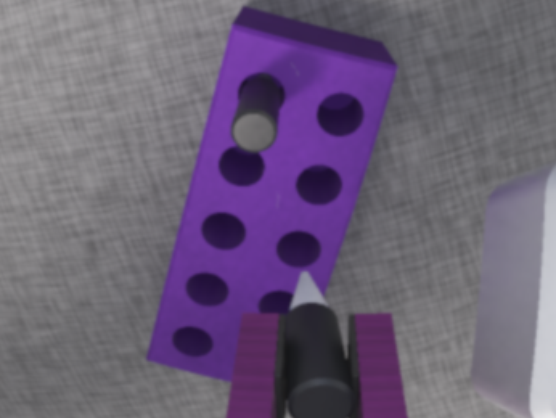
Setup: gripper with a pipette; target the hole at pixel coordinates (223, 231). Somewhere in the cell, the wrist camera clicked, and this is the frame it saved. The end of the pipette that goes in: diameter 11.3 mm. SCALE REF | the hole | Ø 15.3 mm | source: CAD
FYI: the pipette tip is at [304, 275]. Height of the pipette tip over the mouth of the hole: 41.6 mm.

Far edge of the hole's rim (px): [221, 249]
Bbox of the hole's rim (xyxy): [201, 212, 245, 249]
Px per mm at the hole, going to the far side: 2.5
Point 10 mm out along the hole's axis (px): [220, 244]
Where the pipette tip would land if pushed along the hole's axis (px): [303, 212]

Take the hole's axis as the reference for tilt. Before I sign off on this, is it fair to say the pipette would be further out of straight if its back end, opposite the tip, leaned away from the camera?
No

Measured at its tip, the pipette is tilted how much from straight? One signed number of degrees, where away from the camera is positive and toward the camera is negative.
+9°

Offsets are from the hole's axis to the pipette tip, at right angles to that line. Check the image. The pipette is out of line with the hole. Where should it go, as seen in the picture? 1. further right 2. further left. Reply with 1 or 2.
2

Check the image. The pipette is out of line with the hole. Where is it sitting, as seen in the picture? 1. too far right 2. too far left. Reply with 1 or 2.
1

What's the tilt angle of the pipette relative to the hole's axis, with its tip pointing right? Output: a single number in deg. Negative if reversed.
-1

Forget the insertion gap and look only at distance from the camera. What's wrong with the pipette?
Too close to the camera.

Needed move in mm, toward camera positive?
-11 mm
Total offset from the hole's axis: 28 mm
